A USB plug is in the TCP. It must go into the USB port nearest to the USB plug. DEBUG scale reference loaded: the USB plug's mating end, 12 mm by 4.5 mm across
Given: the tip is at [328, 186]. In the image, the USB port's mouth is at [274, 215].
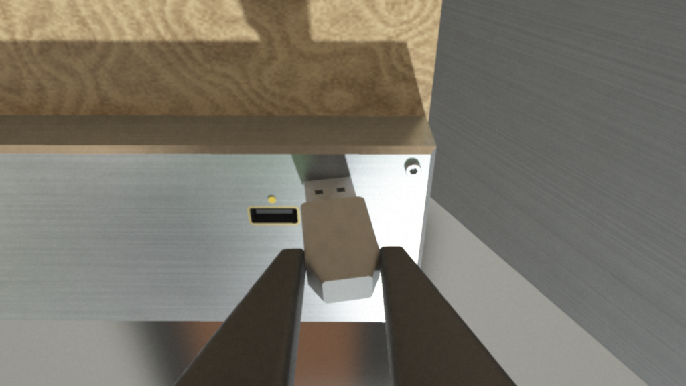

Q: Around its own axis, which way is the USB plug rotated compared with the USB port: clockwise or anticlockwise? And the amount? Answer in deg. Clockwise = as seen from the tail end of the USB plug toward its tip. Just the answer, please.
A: 2° anticlockwise
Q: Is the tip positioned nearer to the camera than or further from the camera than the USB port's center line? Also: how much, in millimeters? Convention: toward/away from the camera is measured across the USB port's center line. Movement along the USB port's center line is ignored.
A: 12.5 mm nearer
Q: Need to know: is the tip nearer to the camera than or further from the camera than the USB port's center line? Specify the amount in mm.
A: 12.5 mm nearer
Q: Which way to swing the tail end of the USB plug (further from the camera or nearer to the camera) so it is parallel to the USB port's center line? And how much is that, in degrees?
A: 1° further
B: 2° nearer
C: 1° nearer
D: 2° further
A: D
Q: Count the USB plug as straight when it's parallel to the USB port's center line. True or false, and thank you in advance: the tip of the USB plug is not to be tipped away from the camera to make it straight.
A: True
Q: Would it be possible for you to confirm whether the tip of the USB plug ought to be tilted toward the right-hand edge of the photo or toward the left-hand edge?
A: It ought to be tilted toward the right-hand edge.
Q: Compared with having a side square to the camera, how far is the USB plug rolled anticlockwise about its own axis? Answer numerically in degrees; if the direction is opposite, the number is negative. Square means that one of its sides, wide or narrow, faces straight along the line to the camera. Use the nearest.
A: -6
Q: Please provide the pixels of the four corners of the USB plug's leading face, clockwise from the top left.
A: [303, 181], [351, 176], [351, 190], [305, 195]
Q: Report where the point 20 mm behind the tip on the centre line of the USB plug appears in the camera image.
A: [337, 235]
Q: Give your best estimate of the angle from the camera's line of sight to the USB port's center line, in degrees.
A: 38
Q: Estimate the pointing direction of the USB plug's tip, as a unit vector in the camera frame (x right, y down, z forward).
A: [-0.13, -0.55, 0.82]
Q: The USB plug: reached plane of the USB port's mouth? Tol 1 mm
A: yes
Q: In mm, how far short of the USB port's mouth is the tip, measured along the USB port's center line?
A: 0.9 mm
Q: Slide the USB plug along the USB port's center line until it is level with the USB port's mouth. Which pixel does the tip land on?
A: [328, 184]
